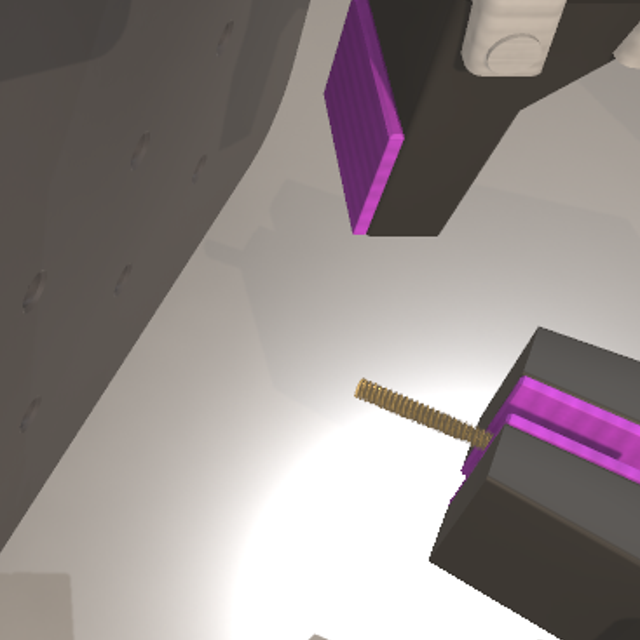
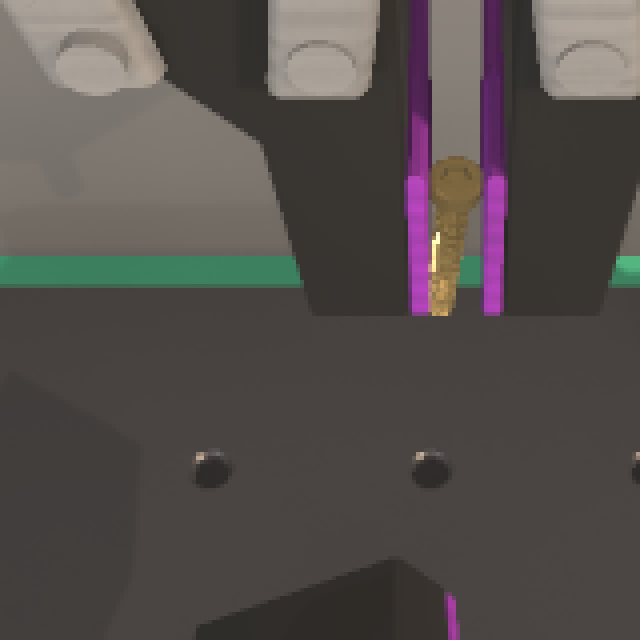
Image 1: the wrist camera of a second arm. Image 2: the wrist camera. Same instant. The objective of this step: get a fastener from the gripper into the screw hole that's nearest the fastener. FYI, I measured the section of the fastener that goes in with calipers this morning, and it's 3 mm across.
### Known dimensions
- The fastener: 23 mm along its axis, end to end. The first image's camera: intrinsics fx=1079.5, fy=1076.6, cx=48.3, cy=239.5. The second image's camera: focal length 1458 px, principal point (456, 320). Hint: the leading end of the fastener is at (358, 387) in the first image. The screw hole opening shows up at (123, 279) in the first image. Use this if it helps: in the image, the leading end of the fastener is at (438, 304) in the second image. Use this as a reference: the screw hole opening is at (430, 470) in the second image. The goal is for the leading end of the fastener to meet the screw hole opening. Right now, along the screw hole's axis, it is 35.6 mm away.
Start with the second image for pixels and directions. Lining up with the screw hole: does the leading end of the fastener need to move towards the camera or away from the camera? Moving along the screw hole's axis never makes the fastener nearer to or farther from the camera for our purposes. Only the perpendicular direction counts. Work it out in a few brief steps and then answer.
The second image: tip at (438, 304), screw hole at (430, 470)
The first image: tip at (358, 387), screw hole at (123, 279)
Let g be the gap along the axis, d the offset away from the second image's camera, and s the offset to the right in the second image
s ≈ 1.3 mm
In the second image it looks 16.2 mm out along the axis: 0.5 g + 0.86 d - 0.01 s = 16.2
In the first image it looks 34.1 mm out along the axis: 0.97 g + 0.19 d - 0.13 s = 34.1
Solving: g = 35.7 mm, d = -1.9 mm
=> Away
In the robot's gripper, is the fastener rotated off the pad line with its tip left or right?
Left
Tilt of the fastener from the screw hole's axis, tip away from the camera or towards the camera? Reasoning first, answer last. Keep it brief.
If it were straight, the fastener would be seen about 37° from end-on
It's seen about 28° from end-on
Its tail end leans 37 - 28 = 9° towards the camera, so its tip points away from the camera
=> Away
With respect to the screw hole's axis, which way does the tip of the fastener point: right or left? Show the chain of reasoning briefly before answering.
Tip at (438, 304)
20 mm back along its center line: (454, 197)
If it were straight, that would be at (436, 167)
The difference has a component of 16.7 px right
At about 11.5 px/mm, that's 16.7 / 11.5 = 1.5 mm
Its tail end leans asin(1.5 / 20) = 4° that way, so its tip points left
=> Left
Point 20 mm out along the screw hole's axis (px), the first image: (251, 338)
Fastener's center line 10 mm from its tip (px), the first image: (433, 418)
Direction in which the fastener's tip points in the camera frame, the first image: [-0.82, -0.34, 0.46]
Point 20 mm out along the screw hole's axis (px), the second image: (428, 376)
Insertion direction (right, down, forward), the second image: [0.00, 0.59, 0.81]
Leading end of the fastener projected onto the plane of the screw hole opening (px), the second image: (441, 483)
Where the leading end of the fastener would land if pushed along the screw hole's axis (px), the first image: (119, 277)
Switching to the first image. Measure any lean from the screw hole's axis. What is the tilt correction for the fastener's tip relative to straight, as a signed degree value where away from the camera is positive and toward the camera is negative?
-10°
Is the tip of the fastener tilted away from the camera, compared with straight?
Yes
